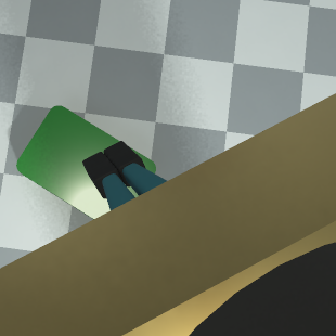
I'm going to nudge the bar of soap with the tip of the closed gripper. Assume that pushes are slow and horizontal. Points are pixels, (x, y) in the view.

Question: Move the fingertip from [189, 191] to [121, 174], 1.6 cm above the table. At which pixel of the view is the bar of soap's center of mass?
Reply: [86, 168]

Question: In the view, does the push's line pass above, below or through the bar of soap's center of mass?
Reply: Through it

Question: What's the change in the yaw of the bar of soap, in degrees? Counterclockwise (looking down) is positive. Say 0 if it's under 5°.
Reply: 0
